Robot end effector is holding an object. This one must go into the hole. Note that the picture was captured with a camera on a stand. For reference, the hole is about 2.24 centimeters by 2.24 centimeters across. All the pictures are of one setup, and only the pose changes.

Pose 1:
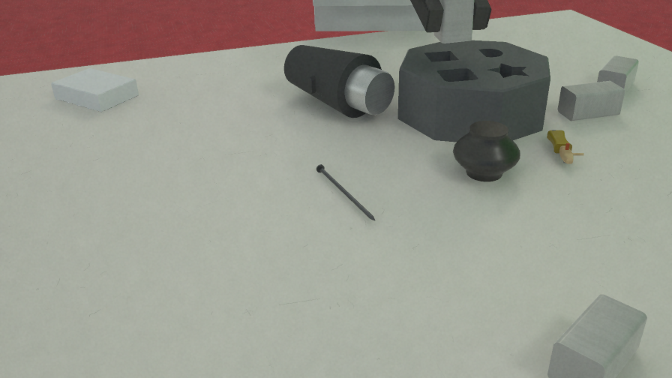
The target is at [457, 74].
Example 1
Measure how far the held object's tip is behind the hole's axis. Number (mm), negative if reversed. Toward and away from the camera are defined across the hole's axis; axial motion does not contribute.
-5.7
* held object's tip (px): [452, 37]
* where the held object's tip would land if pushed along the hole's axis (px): [449, 77]

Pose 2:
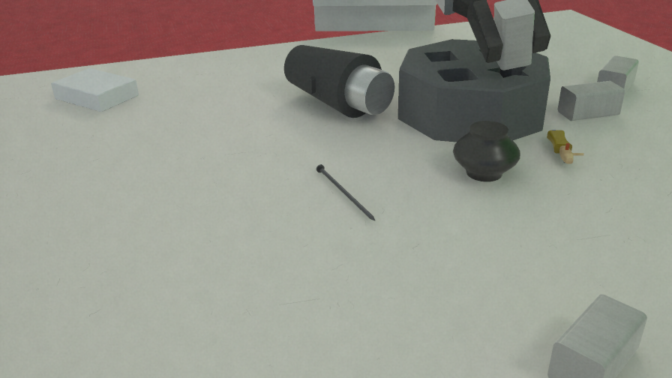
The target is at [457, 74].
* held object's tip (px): [512, 58]
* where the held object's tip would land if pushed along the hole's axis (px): [510, 75]

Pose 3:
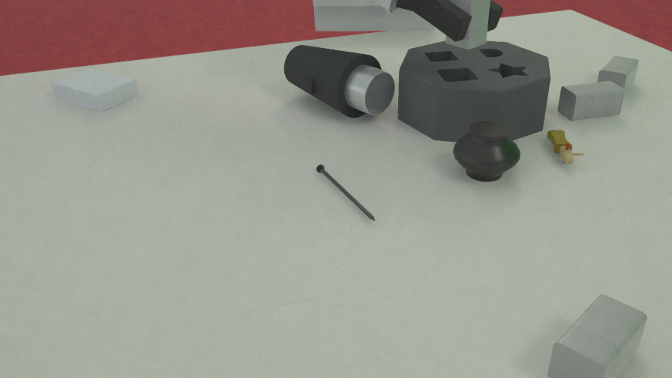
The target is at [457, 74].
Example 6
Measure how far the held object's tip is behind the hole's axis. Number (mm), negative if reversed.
0.9
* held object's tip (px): [465, 42]
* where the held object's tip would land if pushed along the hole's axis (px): [463, 74]

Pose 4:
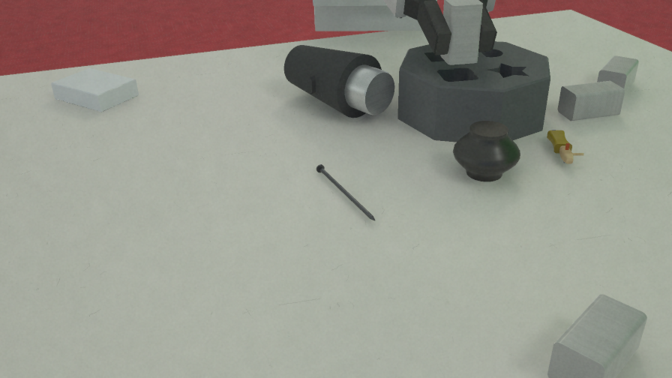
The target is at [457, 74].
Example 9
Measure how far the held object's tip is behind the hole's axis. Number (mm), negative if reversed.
0.0
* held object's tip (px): [458, 58]
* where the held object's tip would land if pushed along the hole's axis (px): [457, 74]

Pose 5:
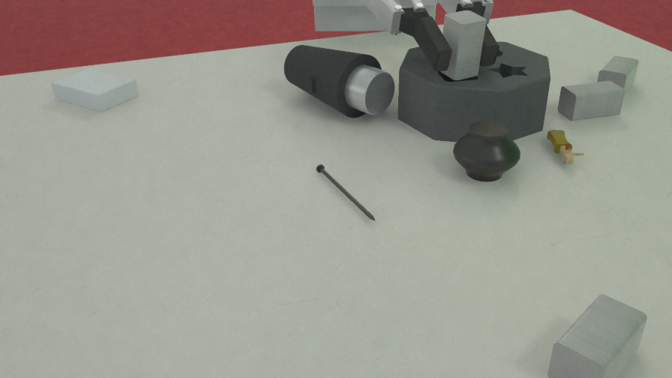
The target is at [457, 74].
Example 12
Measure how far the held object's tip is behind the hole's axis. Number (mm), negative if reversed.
0.1
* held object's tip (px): [458, 72]
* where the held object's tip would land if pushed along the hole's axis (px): [457, 74]

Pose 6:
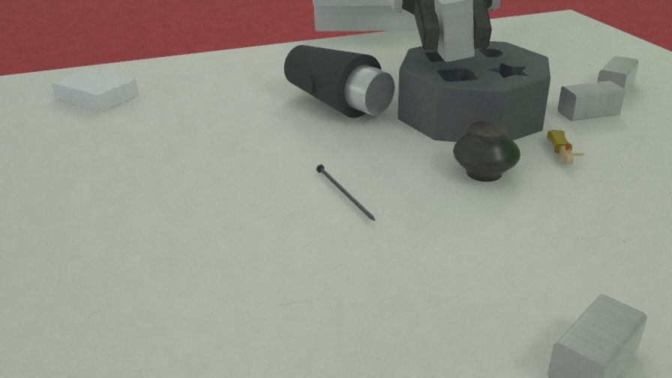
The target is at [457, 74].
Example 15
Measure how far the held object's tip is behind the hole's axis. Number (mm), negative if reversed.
1.2
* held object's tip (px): [456, 53]
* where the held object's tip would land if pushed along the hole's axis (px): [454, 73]

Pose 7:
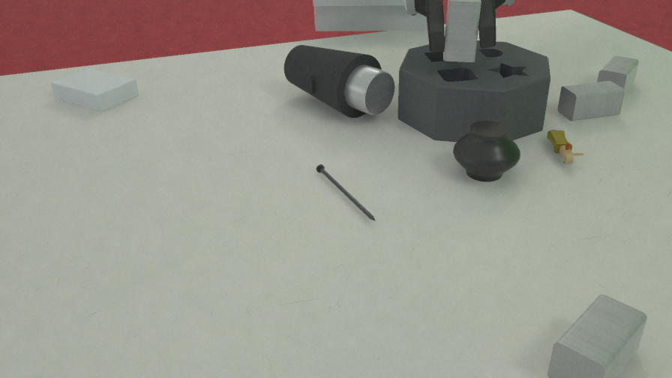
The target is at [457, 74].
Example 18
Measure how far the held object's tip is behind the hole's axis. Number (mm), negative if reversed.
0.1
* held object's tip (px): [458, 58]
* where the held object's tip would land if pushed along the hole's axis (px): [457, 74]
